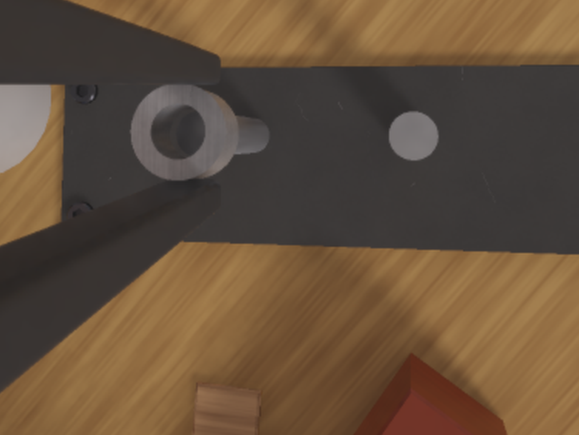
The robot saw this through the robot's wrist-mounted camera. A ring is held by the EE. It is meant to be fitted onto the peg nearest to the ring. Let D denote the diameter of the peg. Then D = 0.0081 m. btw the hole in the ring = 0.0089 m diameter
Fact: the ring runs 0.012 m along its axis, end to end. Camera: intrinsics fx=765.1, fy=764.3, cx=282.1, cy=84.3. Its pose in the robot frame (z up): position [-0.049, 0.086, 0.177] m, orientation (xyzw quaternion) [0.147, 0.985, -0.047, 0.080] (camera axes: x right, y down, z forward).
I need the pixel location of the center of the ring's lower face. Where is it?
(195, 134)
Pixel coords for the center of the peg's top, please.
(198, 134)
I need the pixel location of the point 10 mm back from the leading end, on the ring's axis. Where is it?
(180, 131)
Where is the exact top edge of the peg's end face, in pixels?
(199, 111)
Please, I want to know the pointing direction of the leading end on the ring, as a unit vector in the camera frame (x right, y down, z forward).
[0.12, 0.10, 0.99]
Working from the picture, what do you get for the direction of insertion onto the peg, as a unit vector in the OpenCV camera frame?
[0.17, 0.07, 0.98]
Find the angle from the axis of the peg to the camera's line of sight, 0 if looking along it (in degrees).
16°
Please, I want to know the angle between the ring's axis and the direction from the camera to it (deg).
13°
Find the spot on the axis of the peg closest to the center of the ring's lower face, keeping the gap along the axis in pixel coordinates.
(196, 134)
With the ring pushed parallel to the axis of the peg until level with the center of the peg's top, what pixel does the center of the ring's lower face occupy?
(197, 134)
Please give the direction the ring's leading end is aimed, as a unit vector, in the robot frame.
[0.06, 0.01, -1.00]
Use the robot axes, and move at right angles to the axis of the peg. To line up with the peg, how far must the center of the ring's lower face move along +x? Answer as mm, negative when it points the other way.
-0.2
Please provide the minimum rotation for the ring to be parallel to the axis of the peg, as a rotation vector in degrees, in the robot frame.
[-1, 3, 0]
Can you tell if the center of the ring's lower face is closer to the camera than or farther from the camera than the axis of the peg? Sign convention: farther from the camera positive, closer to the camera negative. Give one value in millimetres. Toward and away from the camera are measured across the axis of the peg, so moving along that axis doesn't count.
0.3
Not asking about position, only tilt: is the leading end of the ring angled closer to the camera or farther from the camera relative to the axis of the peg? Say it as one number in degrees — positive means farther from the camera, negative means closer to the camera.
3
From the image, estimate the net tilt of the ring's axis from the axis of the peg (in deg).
3°
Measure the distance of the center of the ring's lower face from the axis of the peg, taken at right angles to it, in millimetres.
0.3 mm
